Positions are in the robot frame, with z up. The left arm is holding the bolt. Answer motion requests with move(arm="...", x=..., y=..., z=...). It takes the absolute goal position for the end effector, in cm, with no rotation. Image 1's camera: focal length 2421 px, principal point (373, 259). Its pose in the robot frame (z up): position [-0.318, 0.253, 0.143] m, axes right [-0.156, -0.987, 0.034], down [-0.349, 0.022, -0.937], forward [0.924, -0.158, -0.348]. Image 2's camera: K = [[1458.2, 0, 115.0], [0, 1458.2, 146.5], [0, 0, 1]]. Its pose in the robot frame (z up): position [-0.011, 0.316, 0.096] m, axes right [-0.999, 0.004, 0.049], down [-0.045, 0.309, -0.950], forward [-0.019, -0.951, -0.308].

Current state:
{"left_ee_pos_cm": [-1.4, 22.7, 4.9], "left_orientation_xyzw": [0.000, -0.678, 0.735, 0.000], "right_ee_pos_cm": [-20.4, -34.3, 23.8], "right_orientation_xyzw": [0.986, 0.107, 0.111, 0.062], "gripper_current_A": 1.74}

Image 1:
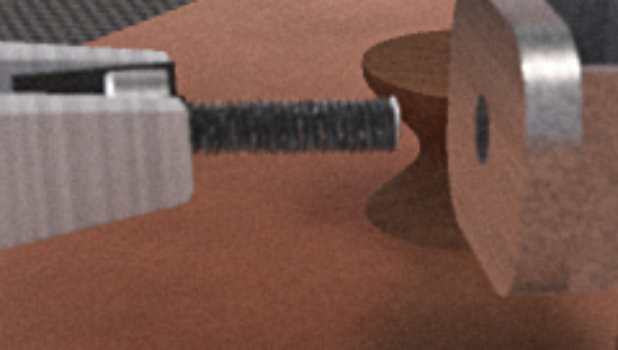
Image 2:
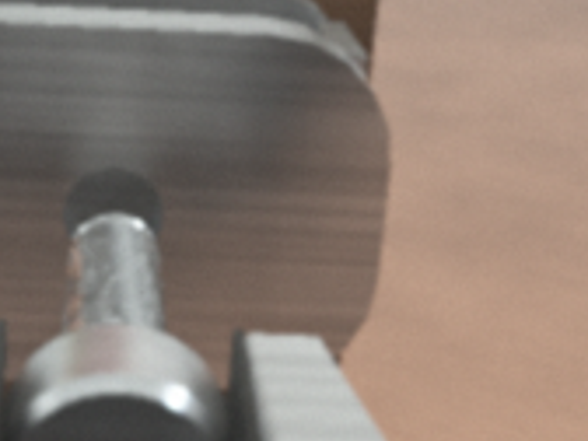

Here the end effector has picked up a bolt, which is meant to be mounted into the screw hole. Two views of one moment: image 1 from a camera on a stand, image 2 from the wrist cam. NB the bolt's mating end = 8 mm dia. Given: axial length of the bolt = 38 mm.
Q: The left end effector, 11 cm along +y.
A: move(arm="left", x=-1.4, y=33.7, z=4.9)
